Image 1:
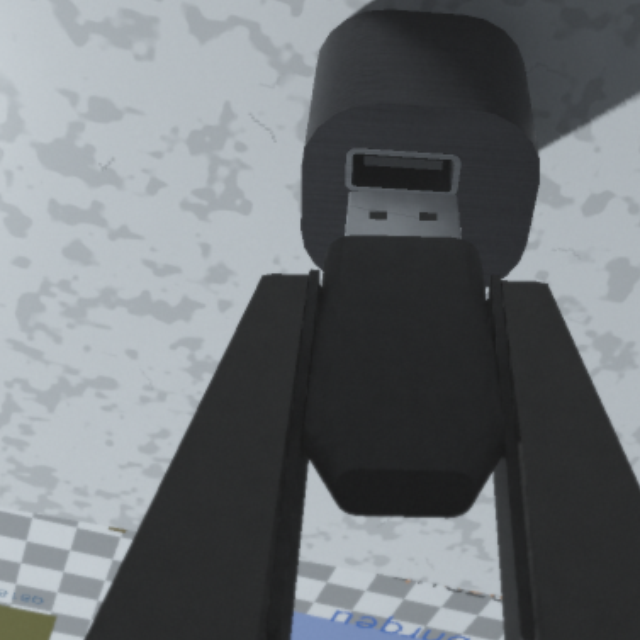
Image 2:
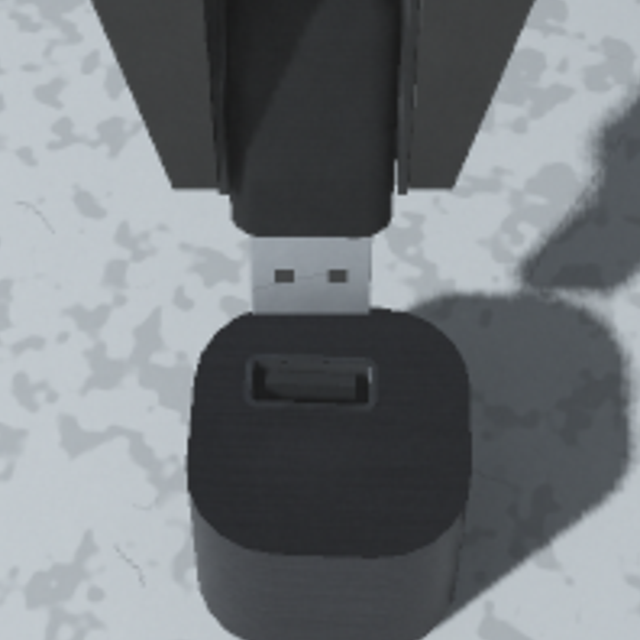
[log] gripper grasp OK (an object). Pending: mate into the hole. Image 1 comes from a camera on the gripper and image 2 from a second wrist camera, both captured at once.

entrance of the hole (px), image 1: [402, 172]
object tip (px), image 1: [402, 209]
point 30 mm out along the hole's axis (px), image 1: [399, 350]
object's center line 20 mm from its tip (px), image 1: [403, 308]
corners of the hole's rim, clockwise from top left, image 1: [352, 153], [455, 159], [450, 192], [351, 185]
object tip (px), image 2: [310, 299]
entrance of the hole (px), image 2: [310, 382]
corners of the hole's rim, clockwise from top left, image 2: [253, 360], [369, 364], [368, 405], [250, 400]
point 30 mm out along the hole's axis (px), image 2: [310, 215]
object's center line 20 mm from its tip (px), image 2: [312, 152]
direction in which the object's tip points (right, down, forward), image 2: [-0.01, 0.75, 0.66]
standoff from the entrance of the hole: 11 mm
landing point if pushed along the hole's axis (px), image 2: [310, 357]
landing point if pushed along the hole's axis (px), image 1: [403, 152]
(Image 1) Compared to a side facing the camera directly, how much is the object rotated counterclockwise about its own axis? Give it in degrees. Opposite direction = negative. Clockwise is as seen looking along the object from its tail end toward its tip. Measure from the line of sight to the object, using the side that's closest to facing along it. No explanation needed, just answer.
-2
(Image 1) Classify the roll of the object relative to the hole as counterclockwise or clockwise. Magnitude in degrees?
3° counterclockwise
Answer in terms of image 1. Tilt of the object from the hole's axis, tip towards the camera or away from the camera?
away
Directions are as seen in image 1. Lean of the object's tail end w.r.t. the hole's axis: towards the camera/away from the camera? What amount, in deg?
10° towards
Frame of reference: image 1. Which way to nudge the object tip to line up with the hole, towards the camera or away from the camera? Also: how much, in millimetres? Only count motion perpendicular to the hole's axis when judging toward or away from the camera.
3 mm away
